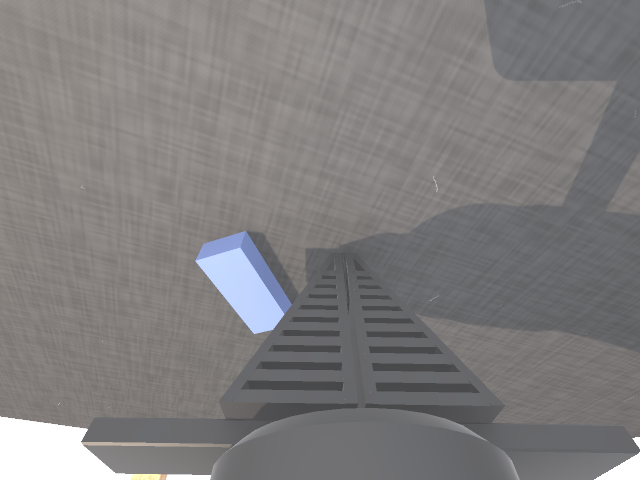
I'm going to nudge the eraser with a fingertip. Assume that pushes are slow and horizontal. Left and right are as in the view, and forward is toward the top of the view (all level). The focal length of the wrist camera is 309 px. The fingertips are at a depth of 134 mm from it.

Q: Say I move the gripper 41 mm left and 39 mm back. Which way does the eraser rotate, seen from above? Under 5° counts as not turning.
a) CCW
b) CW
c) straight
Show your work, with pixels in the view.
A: The push goes from [342, 263] to [258, 320].
In the view, it goes mostly left.
The center of mass is at [250, 286].
The push's line passes below the center of mass.
Pushing left, below the center of mass, turns it clockwise.
Answer: b

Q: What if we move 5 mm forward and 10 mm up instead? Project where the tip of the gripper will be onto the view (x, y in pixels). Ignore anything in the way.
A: [344, 270]

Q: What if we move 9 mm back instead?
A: [341, 278]

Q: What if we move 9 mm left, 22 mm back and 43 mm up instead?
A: [320, 385]
